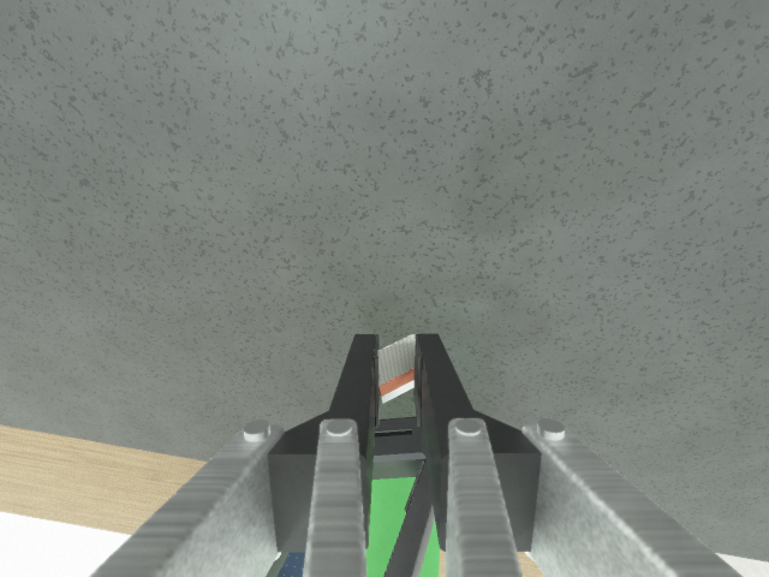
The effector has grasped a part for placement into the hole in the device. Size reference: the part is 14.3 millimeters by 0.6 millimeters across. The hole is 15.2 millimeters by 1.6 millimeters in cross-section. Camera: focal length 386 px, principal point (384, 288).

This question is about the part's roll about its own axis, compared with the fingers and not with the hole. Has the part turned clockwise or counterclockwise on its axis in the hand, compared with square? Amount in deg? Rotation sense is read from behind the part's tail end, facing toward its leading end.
counterclockwise, 27.3 degrees
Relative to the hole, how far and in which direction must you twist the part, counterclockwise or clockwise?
Twist it 27.1° clockwise.
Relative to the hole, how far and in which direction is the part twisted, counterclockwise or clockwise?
It's twisted 27.1° counterclockwise.
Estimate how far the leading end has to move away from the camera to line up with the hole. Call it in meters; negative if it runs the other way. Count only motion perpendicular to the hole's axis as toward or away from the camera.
+0.0028
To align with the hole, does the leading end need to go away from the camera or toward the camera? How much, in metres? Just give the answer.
away, 0.0028 m
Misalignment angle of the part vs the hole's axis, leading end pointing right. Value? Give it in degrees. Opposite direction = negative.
-1.3
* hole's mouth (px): (392, 433)
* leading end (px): (401, 393)
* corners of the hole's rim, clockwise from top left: (372, 432), (411, 429), (411, 433), (372, 436)
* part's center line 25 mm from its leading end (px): (393, 344)
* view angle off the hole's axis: 29.9 degrees
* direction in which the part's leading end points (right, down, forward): [0.12, 0.74, 0.66]
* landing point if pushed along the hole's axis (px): (410, 435)
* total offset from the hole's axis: 0.0071 m
